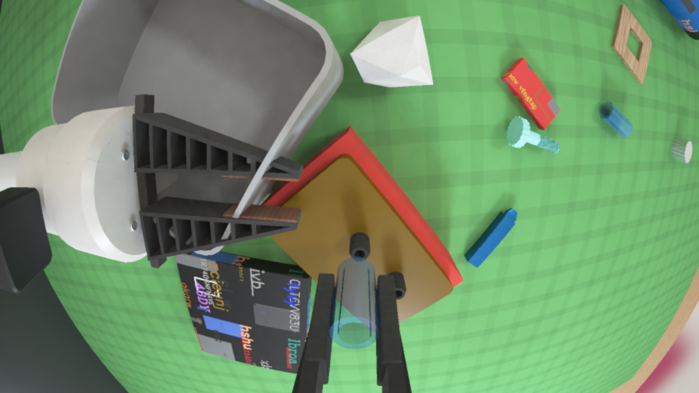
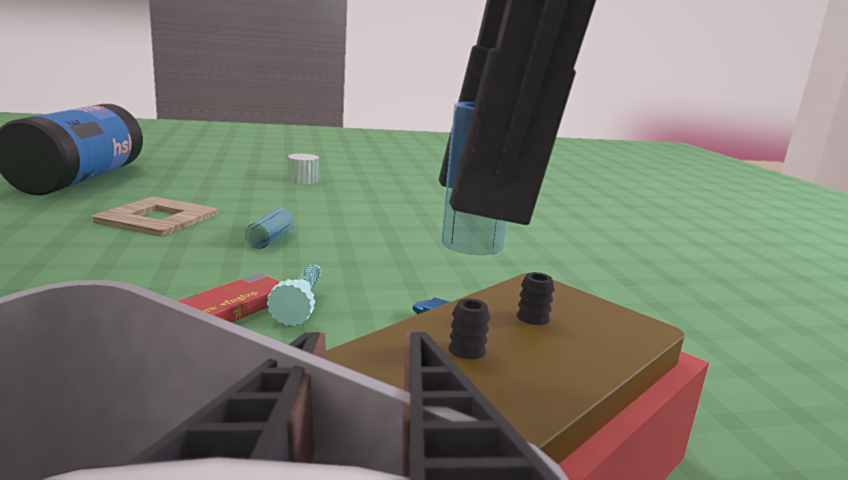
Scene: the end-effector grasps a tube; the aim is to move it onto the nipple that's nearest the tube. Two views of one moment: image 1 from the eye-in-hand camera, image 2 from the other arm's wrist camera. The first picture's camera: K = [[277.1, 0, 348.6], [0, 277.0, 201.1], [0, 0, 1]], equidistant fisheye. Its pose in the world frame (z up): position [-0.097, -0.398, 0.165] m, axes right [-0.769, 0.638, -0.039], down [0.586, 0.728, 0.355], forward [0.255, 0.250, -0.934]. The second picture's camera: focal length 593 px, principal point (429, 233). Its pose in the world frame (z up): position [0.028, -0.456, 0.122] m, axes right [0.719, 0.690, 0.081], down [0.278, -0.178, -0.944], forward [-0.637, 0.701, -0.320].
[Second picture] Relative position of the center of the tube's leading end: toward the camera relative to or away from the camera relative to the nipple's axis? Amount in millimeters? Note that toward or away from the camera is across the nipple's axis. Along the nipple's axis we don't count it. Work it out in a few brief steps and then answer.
The second picture: leading end at (472, 244), nipple at (472, 304)
The first picture: leading end at (356, 272), nipple at (359, 254)
Let g be the gap along the axis, d the offset away from the second picture's camera, and s the offset to the right in the second picture
s ≈ -1.7 mm
In the second picture it looks 14.4 mm out along the axis: 0.91 g + 0.42 d = 14.4
In the first picture it looks -1.3 mm across the axis (right is positive): 0.97 d - 0.23 s = -1.3
Solving: g = 16.6 mm, d = -1.7 mm
Final answer: 1.7 mm toward
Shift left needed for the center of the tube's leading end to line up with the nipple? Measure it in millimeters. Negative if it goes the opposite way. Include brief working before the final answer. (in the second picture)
Leading end at (472, 244), nipple at (472, 304)
Gap along the axis ≈ 16.7 mm
Pushed straight on, it lands at (465, 306)
Its miss has a component of 6.9 px left
Scale that way ≈ 3.97 px/mm
Offset = 6.9 / 3.97 = 1.7 mm
Final answer: -1.7
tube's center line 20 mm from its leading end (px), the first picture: (355, 305)
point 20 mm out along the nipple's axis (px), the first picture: (359, 281)
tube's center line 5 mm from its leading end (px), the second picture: (474, 225)
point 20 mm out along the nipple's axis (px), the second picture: (481, 230)
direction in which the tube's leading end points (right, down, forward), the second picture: [-0.08, 0.94, 0.32]
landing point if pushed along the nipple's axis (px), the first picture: (356, 250)
